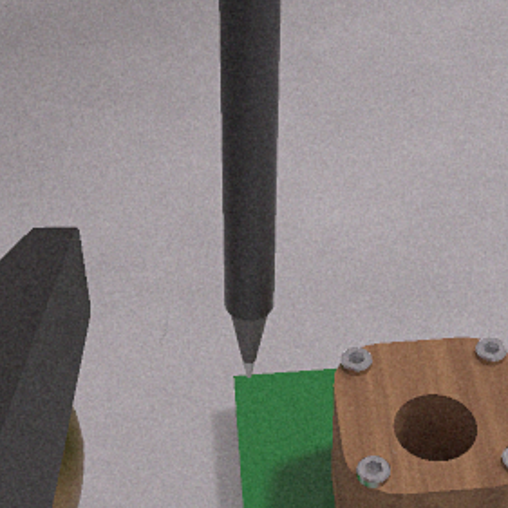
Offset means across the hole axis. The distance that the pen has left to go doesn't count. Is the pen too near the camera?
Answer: No

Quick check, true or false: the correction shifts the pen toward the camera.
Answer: True

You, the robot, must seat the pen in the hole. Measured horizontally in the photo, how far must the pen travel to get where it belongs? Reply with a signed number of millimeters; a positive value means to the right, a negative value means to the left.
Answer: +39.5 mm

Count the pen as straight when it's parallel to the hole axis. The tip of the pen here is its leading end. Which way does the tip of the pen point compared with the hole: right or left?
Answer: Left

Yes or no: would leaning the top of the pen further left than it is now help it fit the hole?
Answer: yes
